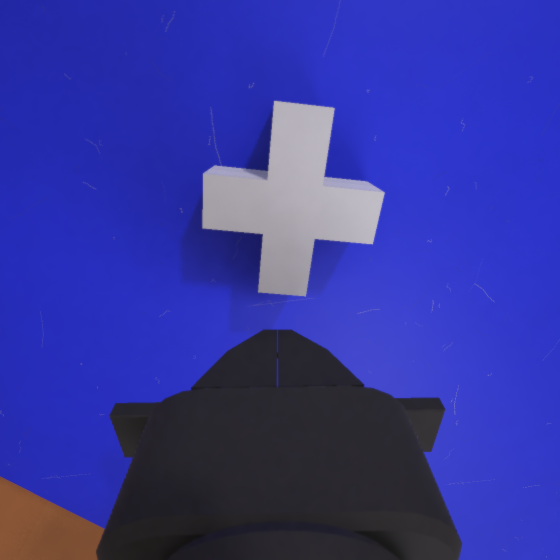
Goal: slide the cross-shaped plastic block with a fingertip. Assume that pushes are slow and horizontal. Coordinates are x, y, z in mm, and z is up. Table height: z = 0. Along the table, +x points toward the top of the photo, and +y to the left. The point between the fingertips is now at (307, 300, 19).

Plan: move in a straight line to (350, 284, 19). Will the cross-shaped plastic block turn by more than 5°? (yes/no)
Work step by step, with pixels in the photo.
The push goes from (277, 334) to (313, 251).
In the photo, it goes mostly up.
The center of mass is at (290, 203).
The push's line passes right of the center of mass.
Pushing up, right of the center of mass, turns it counterclockwise.
Answer: yes

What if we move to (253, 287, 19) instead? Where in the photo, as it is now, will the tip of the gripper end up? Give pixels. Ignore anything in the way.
(300, 415)
